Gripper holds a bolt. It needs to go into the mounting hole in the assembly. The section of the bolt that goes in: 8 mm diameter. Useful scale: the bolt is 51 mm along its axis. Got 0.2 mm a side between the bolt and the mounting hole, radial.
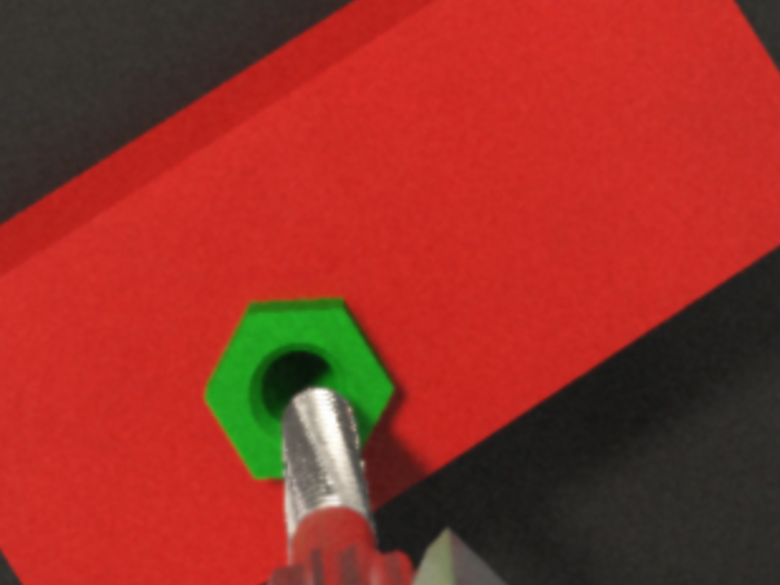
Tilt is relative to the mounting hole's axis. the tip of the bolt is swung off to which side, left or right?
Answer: left
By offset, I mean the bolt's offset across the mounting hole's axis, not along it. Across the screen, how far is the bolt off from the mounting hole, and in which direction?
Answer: 2 mm to the right
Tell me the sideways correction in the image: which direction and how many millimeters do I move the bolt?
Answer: Left, 2 mm
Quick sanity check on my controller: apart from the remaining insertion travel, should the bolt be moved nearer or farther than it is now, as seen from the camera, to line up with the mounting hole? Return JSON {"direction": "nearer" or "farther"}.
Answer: {"direction": "nearer"}
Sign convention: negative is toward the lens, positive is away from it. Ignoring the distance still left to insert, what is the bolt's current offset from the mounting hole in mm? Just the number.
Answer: 2
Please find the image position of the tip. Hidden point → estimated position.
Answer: (317,424)
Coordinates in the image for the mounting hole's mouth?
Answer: (299,393)
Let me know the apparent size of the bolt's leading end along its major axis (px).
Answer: 74
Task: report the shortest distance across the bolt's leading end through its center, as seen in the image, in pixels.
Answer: 71
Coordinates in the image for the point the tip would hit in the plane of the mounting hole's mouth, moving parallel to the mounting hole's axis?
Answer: (317,413)
